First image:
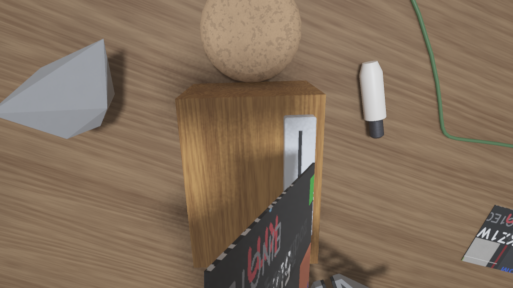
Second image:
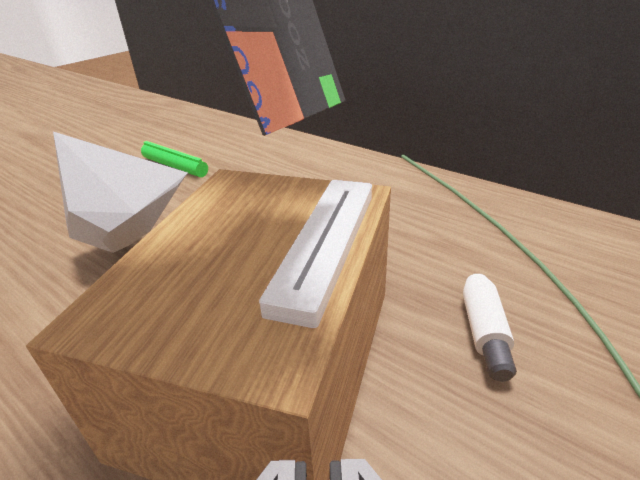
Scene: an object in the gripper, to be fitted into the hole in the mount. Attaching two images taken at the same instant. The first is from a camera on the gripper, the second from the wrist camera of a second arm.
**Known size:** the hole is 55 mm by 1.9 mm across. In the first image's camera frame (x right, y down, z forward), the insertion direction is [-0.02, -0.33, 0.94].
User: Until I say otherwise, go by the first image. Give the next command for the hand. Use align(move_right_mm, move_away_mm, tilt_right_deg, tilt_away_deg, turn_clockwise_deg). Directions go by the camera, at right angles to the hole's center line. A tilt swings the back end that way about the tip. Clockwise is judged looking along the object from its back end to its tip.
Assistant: align(1.9, -2.1, 17, 18, -1)
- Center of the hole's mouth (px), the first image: (299, 181)
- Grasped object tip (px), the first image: (310, 226)
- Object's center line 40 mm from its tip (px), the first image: (284, 277)
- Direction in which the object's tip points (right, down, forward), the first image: [0.36, -0.14, 0.92]
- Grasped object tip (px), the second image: (312, 114)
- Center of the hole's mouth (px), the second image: (325, 231)
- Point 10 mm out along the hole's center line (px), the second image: (324, 203)
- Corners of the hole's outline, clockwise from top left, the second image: (344, 190), (349, 190), (299, 288), (292, 287)
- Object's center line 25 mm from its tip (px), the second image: (276, 12)
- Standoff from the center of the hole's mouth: 37.5 mm
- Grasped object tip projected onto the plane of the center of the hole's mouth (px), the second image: (319, 235)
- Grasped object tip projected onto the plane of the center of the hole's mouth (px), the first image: (297, 185)
